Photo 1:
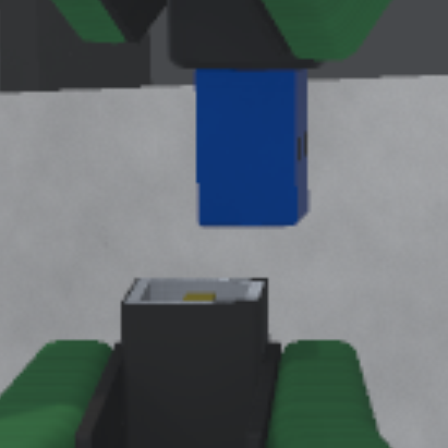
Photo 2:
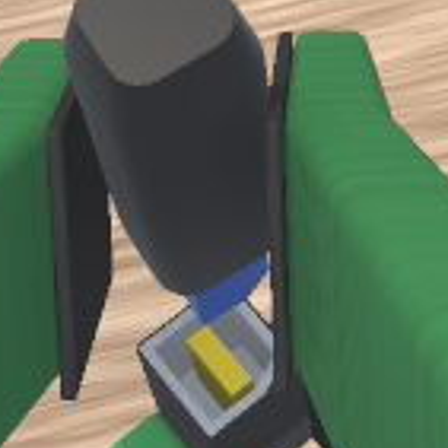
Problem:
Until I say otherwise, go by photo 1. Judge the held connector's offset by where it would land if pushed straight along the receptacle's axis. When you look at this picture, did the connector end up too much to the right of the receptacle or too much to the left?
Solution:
right
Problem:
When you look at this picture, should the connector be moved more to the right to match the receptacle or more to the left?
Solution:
left
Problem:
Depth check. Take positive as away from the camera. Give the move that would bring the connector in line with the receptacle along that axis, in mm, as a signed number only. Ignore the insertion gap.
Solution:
-5
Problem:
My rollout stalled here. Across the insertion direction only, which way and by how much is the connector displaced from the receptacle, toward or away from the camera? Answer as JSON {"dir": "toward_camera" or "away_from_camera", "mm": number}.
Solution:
{"dir": "away_from_camera", "mm": 5}
